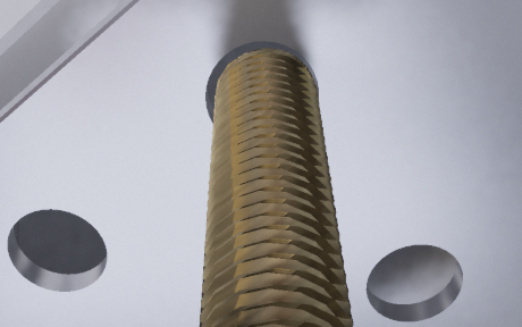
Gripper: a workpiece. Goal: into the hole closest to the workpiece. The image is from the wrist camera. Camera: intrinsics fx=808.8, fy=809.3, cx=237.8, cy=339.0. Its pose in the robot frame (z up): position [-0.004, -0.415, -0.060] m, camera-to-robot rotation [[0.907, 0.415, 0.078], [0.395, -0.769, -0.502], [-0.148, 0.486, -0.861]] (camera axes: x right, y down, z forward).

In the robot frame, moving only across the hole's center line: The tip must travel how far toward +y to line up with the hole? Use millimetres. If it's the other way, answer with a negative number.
-0.4

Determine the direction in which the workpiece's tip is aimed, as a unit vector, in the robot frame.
[-0.20, 0.12, -0.97]

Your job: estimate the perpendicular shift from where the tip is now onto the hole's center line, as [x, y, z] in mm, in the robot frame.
[-0.4, -0.4, 0.0]

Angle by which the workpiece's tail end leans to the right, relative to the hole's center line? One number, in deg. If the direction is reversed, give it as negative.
-1

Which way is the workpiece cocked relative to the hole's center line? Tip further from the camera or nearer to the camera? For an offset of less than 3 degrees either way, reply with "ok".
ok
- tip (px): (266, 96)
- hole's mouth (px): (262, 98)
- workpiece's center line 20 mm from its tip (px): (270, 183)
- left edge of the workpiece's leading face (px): (217, 100)
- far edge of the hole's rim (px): (265, 149)
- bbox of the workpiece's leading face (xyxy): [216, 47, 316, 142]
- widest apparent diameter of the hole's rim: 114 px
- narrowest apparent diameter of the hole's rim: 108 px

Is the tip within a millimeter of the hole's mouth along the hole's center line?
yes
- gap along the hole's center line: 0.2 mm
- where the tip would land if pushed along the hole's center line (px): (266, 95)
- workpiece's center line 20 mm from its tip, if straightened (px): (272, 183)
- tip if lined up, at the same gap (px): (262, 98)
